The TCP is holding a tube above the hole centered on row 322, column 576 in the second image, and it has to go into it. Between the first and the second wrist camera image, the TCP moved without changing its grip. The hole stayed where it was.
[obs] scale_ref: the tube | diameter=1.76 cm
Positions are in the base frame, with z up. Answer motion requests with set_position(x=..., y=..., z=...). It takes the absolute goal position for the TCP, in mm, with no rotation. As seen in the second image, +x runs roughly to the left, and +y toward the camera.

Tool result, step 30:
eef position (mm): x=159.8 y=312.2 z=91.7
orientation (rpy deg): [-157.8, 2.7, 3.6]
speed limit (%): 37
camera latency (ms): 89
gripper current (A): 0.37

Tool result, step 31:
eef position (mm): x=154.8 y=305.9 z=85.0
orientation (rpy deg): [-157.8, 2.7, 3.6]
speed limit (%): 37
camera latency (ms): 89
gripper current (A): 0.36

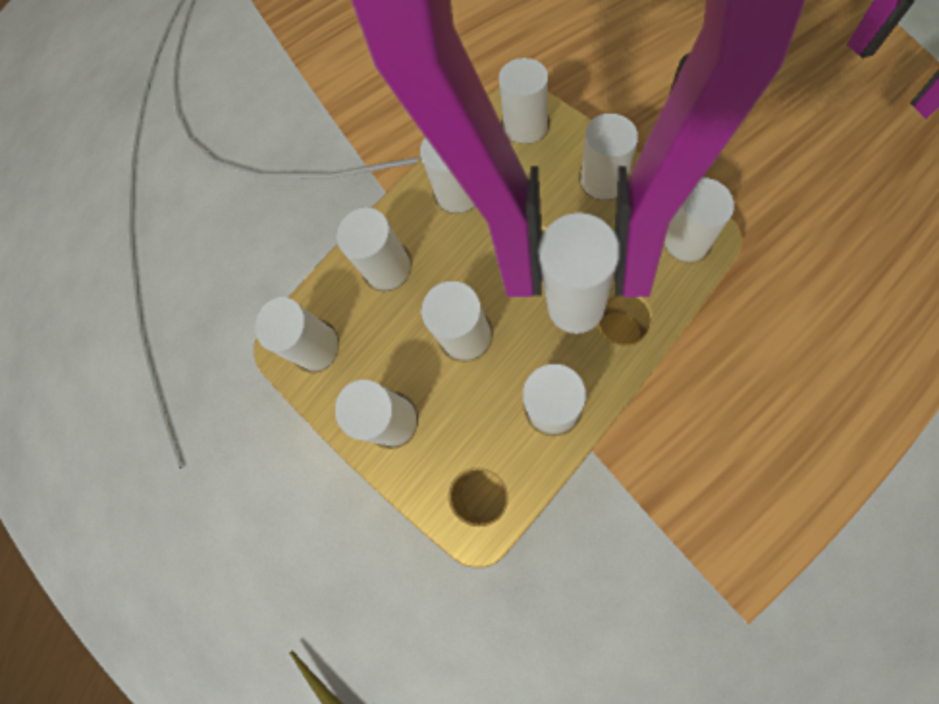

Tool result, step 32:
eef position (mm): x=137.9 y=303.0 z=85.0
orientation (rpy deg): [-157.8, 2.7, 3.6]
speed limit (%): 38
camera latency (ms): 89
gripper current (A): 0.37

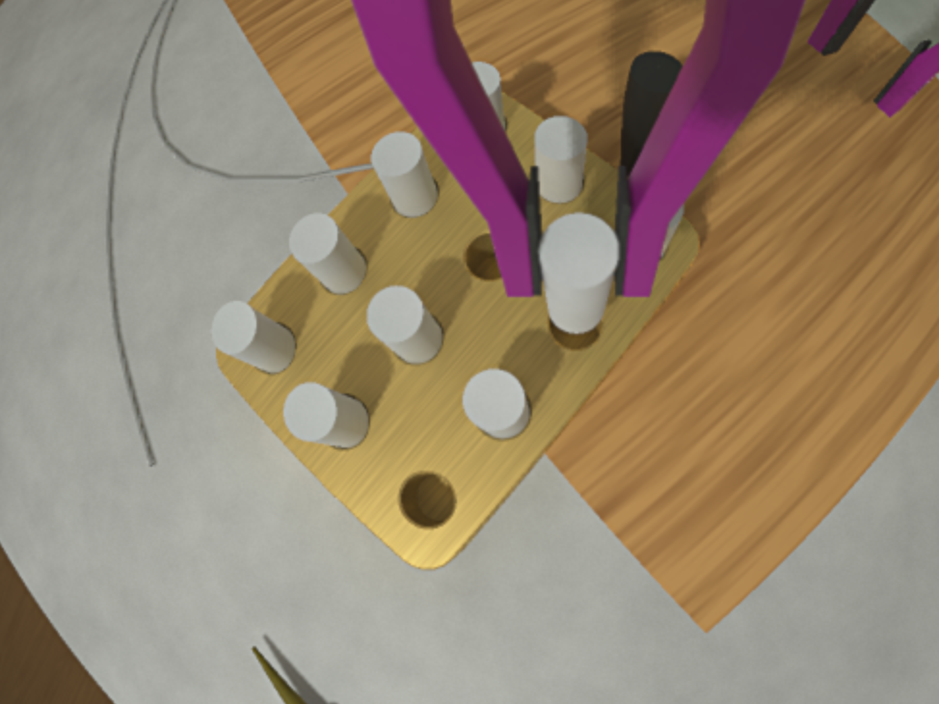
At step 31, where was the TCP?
x=154.8 y=305.9 z=85.0
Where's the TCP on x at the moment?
137.9 mm
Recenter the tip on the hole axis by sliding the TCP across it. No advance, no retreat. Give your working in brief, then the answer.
Now at x=137.9 y=303.0 z=85.0
Move by x=-0.8 y=0.0 z=0.0
x: 137.9 - 0.8 = 137.1
y: 303.0 + 0.0 = 303.0
z: 85.0 + 0.0 = 85.0
Answer: set_position(x=137.1, y=303.0, z=85.0)
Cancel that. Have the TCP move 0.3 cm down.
set_position(x=137.9, y=303.0, z=82.0)
